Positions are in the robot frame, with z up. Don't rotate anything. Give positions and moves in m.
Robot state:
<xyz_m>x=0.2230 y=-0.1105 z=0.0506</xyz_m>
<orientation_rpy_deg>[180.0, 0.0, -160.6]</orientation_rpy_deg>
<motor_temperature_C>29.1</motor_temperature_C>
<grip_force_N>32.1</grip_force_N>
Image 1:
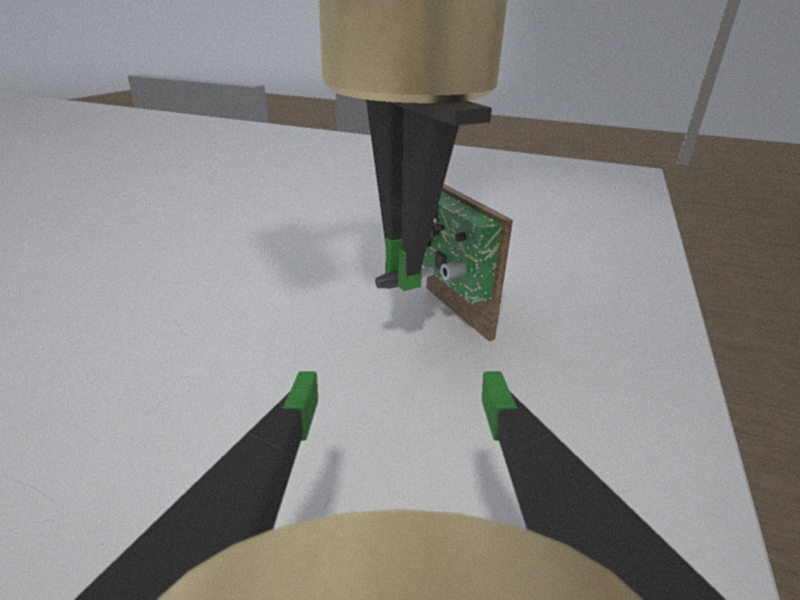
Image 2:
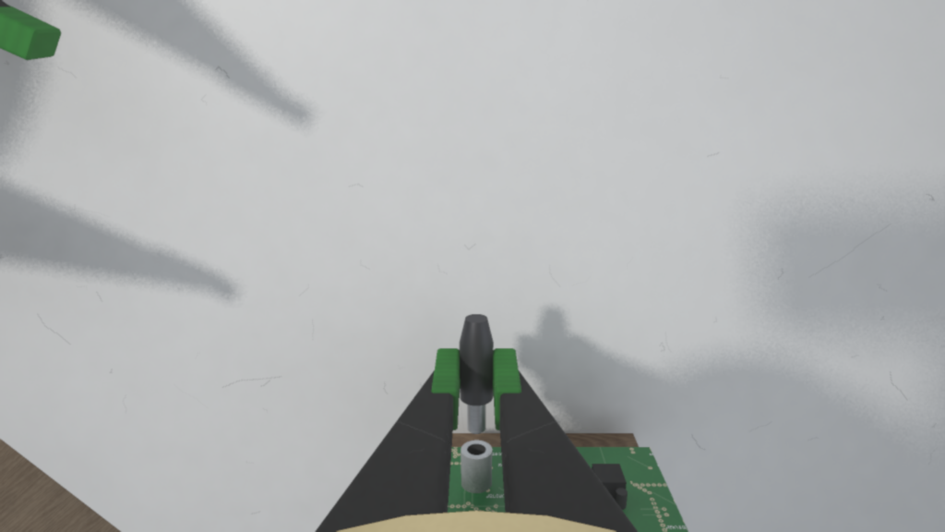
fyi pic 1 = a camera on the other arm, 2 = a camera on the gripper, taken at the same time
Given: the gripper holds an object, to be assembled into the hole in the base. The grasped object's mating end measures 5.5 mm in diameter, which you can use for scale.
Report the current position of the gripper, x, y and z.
x=0.2230 y=-0.1105 z=0.0506
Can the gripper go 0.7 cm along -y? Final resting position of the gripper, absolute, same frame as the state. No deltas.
x=0.2230 y=-0.1175 z=0.0506
